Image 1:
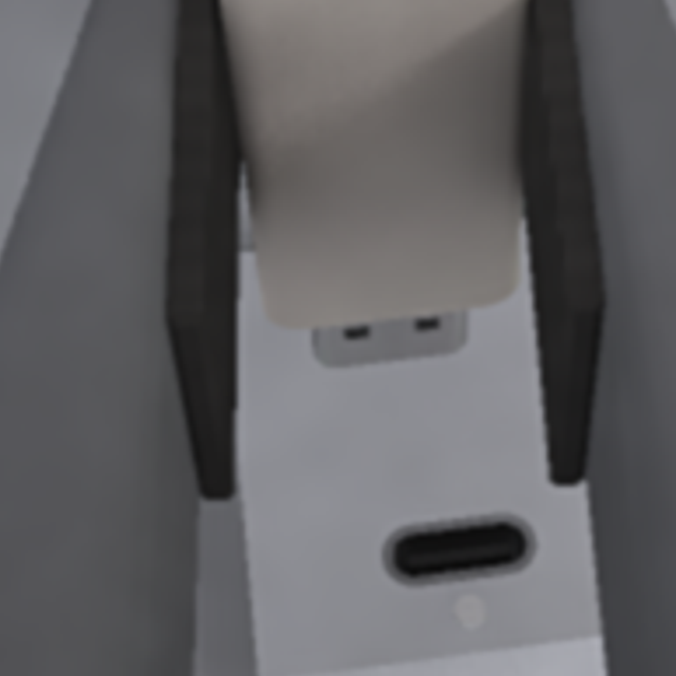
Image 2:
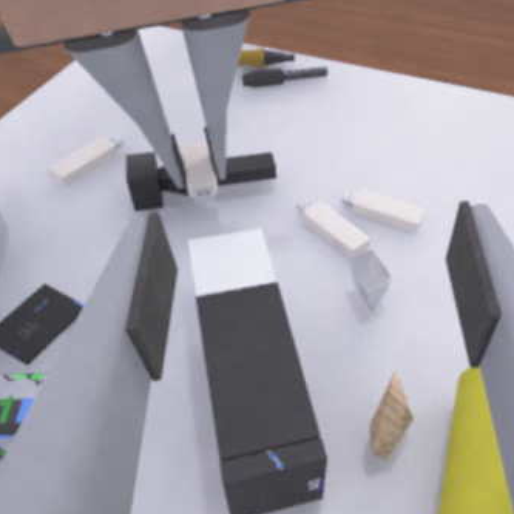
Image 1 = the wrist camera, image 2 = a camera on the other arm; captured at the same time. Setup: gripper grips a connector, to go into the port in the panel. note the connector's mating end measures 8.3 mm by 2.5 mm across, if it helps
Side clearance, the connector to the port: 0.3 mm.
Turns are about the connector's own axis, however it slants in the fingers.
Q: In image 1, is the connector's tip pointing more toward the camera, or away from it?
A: away
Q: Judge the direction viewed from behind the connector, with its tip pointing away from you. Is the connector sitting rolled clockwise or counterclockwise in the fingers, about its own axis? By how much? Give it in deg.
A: counterclockwise, 5°
